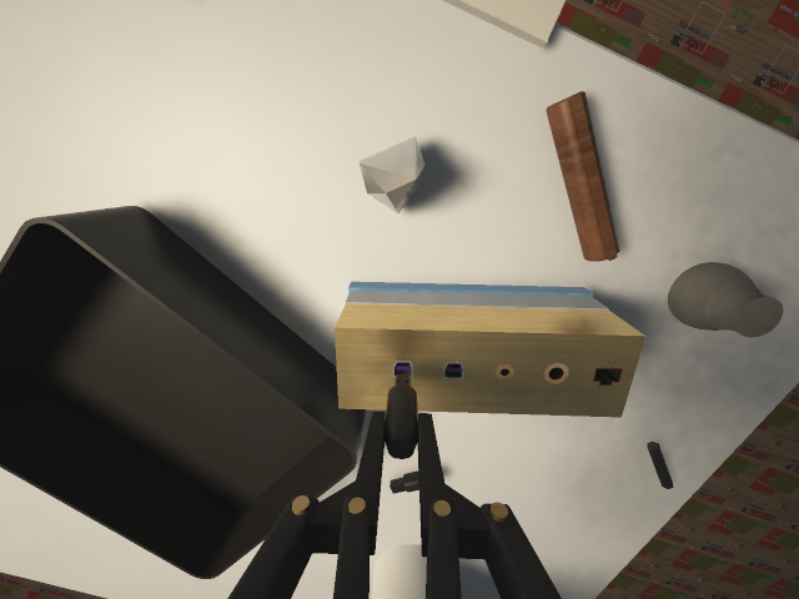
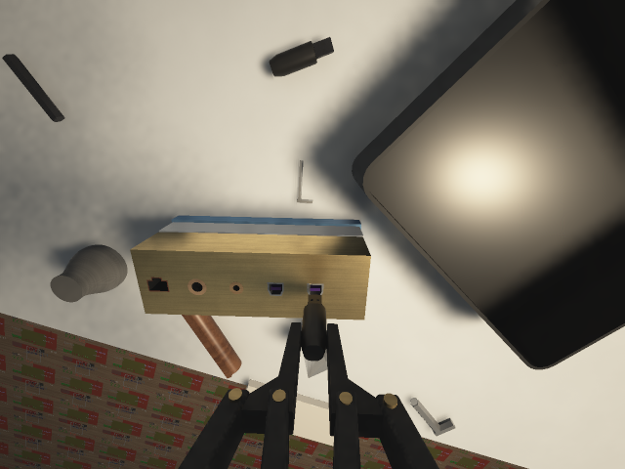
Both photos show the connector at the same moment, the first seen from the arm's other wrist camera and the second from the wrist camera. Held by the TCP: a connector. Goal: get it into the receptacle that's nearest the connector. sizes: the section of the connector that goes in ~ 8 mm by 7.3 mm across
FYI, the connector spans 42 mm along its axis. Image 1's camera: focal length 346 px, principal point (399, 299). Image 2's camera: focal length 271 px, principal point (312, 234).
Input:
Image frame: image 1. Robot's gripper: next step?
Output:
It's lined up and straight, so guide it straight in.
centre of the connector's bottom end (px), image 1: (402, 381)
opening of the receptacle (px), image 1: (402, 369)
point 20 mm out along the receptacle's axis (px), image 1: (402, 393)
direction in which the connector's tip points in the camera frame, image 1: [0.02, -0.35, 0.94]
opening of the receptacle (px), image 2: (315, 290)
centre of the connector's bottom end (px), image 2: (314, 299)
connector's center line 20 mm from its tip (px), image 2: (314, 321)
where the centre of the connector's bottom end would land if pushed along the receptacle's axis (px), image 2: (315, 290)
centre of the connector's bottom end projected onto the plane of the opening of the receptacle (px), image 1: (403, 369)
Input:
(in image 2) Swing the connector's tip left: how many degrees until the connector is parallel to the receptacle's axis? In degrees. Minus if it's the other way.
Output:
0.1
